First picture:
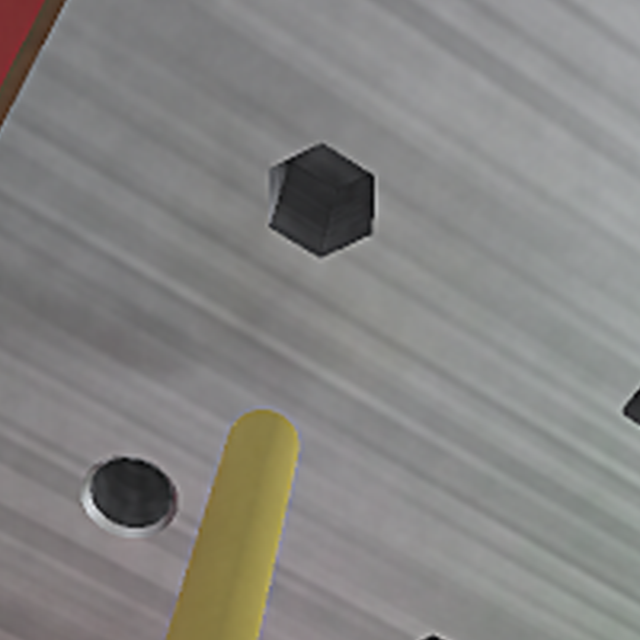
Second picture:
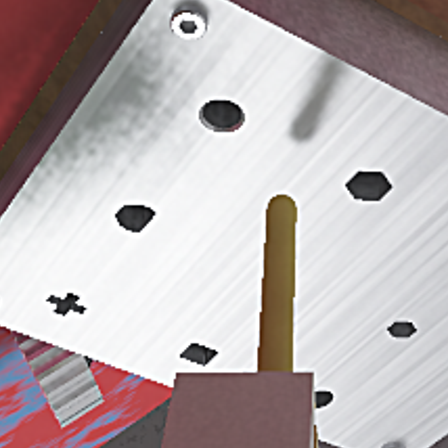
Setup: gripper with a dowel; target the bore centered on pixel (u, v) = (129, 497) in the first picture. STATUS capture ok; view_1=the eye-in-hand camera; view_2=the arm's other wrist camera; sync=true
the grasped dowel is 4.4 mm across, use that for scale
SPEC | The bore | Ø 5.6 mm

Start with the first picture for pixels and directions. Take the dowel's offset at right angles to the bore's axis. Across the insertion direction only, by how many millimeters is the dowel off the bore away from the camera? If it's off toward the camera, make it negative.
-11.7 mm

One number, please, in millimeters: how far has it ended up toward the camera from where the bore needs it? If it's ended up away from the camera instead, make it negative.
+11.7 mm

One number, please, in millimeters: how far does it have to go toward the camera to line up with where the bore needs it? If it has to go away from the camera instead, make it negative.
-11.7 mm

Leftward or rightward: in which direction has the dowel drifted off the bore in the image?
Rightward

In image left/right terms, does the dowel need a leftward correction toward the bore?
Yes

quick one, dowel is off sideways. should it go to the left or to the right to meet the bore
to the left
